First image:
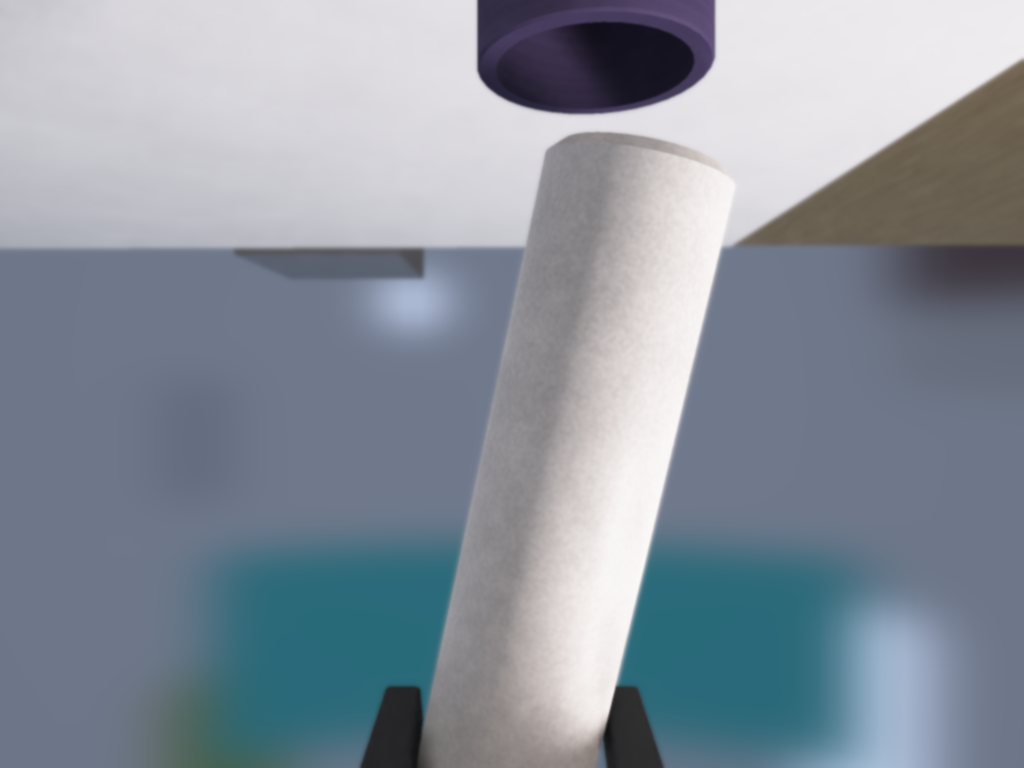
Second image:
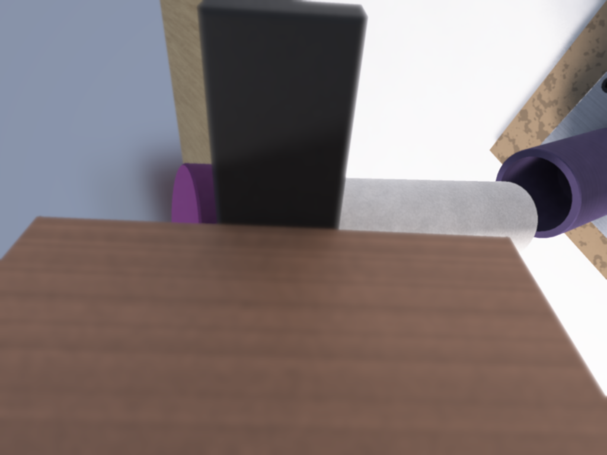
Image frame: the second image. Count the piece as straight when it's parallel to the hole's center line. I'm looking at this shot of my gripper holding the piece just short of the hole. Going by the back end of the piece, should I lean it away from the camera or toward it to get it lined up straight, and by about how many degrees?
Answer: Away from the camera, 5.9°
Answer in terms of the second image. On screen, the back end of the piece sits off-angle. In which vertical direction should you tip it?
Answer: Down
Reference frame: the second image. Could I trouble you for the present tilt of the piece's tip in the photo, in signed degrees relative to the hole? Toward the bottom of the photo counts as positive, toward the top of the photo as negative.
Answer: +11.9°
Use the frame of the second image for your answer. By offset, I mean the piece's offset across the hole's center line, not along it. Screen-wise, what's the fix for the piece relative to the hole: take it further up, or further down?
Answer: Take it further up on the screen.
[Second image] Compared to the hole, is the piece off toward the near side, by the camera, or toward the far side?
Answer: Toward the far side, 4.7 mm.
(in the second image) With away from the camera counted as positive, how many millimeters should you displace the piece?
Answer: -4.7 mm
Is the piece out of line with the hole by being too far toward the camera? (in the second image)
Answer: No
